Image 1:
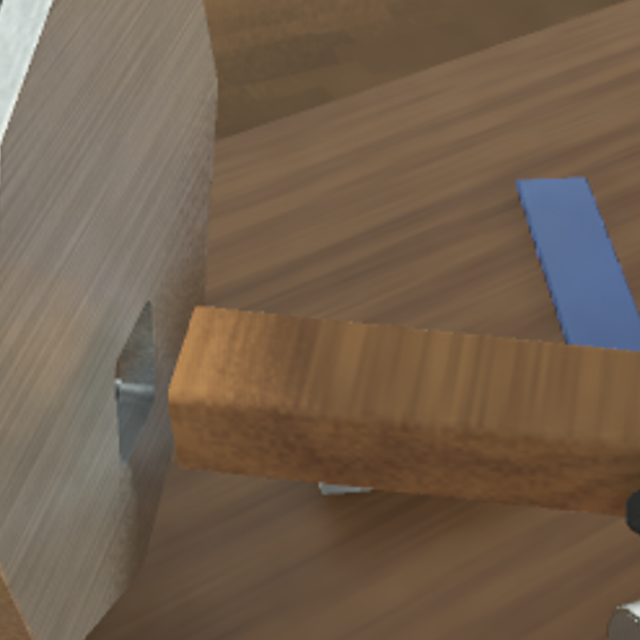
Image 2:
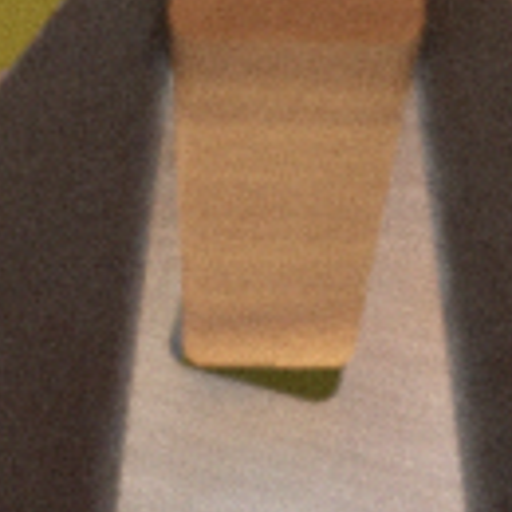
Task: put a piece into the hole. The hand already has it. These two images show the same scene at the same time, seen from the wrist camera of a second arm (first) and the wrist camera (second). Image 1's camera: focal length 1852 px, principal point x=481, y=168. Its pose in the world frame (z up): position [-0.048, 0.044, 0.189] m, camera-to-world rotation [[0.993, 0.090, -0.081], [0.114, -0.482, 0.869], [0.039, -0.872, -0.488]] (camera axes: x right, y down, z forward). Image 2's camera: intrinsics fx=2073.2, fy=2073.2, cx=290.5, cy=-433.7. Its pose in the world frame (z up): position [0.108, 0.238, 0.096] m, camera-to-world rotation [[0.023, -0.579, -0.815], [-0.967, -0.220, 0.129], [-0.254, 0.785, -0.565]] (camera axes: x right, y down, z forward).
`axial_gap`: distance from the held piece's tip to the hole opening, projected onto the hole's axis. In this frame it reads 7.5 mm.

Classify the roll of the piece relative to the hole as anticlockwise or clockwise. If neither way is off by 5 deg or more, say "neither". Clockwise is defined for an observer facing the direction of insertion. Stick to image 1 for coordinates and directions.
Anticlockwise
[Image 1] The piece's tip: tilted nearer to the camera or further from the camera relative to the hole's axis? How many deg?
0 deg
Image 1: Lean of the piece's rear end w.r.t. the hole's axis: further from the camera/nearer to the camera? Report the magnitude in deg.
0 deg
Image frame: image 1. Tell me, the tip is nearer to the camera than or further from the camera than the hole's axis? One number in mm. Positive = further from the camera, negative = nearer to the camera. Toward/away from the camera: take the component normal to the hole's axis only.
0.0
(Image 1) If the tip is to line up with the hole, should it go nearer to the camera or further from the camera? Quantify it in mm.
0.0 mm
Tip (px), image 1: x=188, y=386
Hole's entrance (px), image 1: x=136, y=383
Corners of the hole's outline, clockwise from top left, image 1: x=150, y=293, x=156, y=397, x=121, y=475, x=113, y=367
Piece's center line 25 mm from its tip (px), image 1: x=364, y=405
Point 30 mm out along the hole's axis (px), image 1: x=346, y=404
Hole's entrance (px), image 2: x=270, y=297
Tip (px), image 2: x=270, y=277
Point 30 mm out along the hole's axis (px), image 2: x=275, y=203
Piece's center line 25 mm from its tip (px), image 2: x=276, y=197
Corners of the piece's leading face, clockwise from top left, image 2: x=188, y=193, x=352, y=194, x=356, y=365, x=183, y=364
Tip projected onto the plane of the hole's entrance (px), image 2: x=269, y=299
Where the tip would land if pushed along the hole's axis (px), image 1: x=136, y=381
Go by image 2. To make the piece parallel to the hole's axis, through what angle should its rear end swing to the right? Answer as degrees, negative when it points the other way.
0
